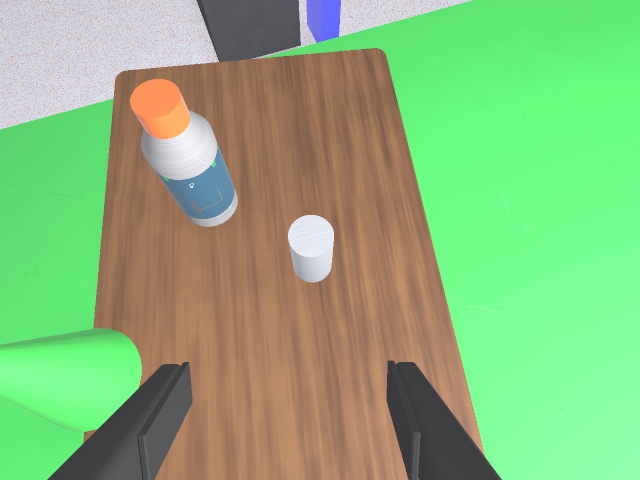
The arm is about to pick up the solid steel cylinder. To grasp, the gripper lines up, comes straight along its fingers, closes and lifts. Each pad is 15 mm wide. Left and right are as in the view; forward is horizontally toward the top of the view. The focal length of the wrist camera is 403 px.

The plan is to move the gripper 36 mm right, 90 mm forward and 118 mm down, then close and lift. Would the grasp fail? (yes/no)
yes
